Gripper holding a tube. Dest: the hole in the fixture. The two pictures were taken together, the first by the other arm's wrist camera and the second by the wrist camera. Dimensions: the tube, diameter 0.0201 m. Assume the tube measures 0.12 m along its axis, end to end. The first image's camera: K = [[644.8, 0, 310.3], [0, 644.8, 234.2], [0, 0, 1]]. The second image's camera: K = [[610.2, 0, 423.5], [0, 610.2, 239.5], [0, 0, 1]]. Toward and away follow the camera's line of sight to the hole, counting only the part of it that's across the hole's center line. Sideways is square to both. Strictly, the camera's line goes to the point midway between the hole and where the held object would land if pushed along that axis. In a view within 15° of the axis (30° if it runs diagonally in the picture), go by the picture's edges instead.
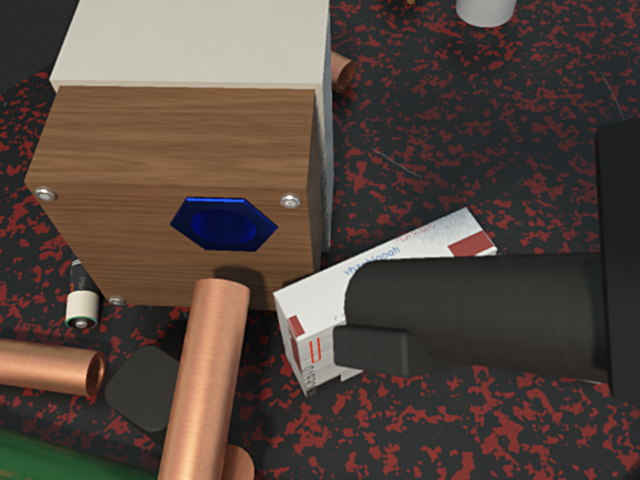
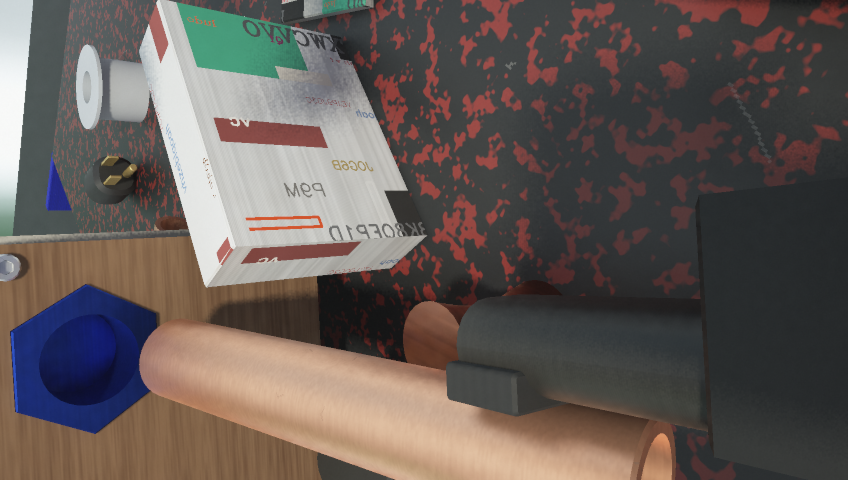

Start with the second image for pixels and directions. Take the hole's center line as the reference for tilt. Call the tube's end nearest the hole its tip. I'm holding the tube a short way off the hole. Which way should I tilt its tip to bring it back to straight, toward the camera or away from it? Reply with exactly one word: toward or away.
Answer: away
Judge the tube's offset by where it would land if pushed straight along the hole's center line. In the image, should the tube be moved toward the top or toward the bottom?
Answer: Bottom
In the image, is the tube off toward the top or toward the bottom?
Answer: Top
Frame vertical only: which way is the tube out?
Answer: Toward the top
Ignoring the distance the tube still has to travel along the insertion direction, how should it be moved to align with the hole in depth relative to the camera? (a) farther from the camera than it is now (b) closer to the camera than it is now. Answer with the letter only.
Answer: b
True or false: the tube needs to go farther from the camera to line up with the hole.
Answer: False
